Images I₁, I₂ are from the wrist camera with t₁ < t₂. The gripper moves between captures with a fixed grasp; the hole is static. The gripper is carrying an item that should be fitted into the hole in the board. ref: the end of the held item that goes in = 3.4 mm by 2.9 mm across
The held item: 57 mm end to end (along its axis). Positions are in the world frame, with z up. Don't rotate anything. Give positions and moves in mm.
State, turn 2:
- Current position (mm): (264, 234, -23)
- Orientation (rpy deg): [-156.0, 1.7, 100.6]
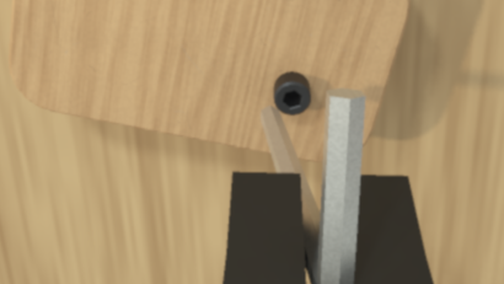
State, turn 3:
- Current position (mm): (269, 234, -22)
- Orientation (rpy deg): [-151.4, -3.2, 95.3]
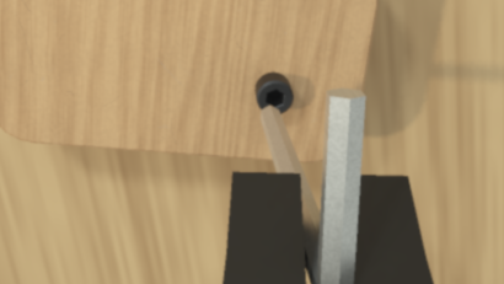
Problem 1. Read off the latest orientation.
[-151.4, -3.2, 95.3]

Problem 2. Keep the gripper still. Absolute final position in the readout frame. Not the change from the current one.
(269, 234, -22)

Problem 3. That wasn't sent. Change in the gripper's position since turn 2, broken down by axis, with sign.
(5, 0, 1)
